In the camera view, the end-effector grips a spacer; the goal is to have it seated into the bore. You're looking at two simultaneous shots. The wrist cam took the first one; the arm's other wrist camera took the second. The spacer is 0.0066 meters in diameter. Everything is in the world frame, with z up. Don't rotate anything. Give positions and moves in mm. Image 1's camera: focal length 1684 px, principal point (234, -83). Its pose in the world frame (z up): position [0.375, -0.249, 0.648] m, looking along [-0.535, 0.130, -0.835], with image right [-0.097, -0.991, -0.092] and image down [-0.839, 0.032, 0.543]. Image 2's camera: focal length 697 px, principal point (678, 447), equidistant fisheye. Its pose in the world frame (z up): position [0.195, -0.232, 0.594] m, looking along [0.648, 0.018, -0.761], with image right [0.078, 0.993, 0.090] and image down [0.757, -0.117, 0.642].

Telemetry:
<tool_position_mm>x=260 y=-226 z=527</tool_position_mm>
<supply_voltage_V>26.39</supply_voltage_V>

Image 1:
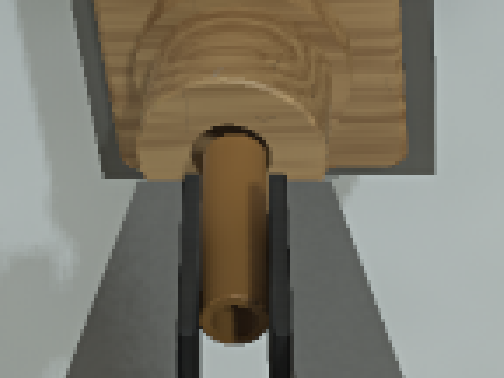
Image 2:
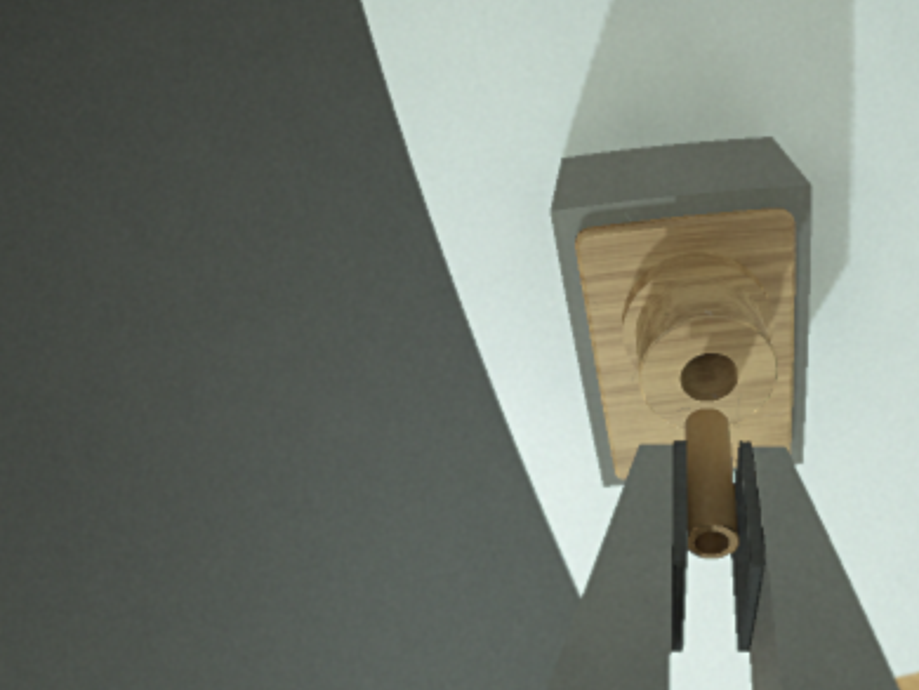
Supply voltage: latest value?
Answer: 26.39 V
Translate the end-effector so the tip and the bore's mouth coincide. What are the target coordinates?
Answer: x=255 y=-225 z=521
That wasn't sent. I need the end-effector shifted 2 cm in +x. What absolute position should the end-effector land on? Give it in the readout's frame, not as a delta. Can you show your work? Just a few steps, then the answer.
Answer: Now at x=260 y=-226 z=527
Move by x=20 y=0 z=0
x: 260 + 20 = 280
y: -226 + 0 = -226
z: 527 + 0 = 527
=> x=280 y=-226 z=527
